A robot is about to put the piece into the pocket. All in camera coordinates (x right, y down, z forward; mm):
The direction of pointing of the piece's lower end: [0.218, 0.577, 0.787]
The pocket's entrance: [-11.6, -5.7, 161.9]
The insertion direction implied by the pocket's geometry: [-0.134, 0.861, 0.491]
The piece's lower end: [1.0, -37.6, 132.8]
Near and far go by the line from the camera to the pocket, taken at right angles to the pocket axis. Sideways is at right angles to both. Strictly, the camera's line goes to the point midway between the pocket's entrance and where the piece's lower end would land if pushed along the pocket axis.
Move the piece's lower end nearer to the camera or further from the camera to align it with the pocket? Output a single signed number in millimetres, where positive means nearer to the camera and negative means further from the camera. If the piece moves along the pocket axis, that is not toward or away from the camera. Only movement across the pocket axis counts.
-9.4
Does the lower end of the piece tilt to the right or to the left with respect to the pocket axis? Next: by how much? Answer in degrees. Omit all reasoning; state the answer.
Right, 19.2 deg
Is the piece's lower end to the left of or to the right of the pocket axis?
Right
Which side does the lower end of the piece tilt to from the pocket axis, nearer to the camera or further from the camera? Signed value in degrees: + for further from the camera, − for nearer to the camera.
25.3
